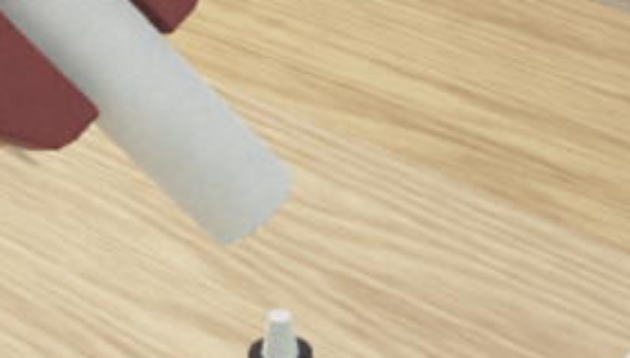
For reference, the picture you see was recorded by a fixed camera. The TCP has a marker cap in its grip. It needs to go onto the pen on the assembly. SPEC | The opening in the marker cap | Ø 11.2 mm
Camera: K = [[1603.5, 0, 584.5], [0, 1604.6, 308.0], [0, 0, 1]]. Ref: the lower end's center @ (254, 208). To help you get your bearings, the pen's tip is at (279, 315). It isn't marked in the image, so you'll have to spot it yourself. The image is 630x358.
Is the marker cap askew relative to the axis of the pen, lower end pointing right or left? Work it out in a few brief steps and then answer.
Lower end at (254, 208)
30 mm back along its center line: (100, 51)
If it were straight, that would be at (247, 8)
The difference has a component of 150.2 px left
At about 7.99 px/mm, that's 150.2 / 7.99 = 18.8 mm
Its rear end leans asin(18.8 / 30) = 39° that way, so its lower end points right
Answer: right
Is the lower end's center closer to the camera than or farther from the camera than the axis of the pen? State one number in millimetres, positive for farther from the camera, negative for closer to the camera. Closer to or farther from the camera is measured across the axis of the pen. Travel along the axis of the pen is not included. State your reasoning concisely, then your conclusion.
Lower end at (254, 208), pen at (279, 315)
Gap along the axis ≈ 18.6 mm
Pushed straight on, it lands at (257, 317)
Its miss has a component of 0.7 px closer to the camera
Scale that way ≈ 3.96 px/mm
Offset = 0.7 / 3.96 = 0.2 mm
Answer: -0.2
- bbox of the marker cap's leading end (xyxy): [214, 170, 294, 246]
